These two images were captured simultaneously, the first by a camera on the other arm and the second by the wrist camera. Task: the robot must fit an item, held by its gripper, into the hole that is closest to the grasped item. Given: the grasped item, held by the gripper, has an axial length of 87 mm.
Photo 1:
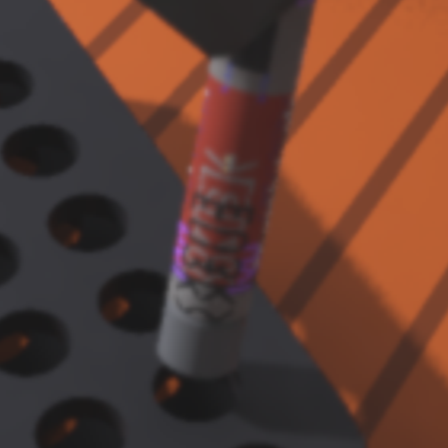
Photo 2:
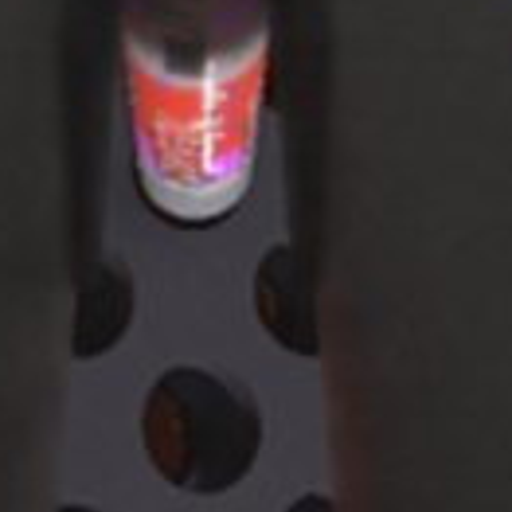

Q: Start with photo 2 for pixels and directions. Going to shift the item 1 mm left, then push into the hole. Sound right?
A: Not yet. That move goes the wrong way. Swing the item's back end 21 degrees right, pivoting on its leading end. Shift the item 1 mm right. Then push it straight in.
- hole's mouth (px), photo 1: [197, 386]
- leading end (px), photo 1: [196, 361]
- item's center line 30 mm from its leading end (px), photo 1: [242, 134]
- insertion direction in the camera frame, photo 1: [-0.05, 0.64, 0.77]
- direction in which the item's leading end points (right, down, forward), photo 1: [-0.18, 0.84, 0.50]
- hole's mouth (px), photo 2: [188, 170]
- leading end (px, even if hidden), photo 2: [195, 165]
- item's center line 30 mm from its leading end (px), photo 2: [195, 52]
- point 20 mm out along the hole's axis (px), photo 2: [277, 112]
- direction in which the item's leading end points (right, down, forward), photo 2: [0.00, 0.40, 0.92]
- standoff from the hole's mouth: 4 mm
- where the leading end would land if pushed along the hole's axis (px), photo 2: [180, 175]
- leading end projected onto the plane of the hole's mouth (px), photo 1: [195, 381]
